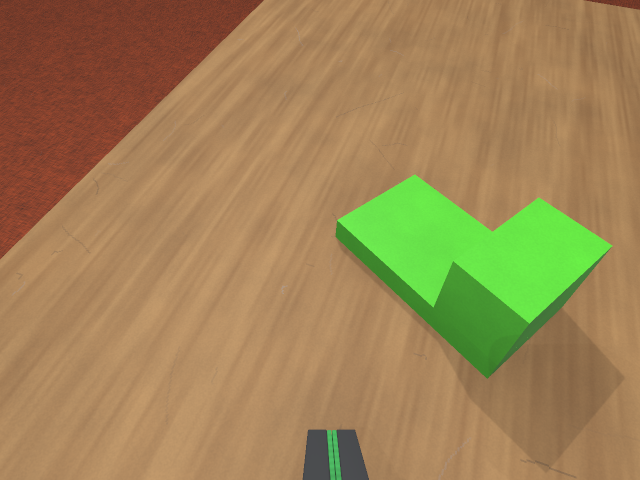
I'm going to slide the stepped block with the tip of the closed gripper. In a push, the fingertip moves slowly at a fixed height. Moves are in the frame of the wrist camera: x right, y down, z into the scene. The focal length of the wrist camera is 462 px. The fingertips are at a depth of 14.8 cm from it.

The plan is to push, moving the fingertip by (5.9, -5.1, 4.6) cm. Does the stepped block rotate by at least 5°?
No.
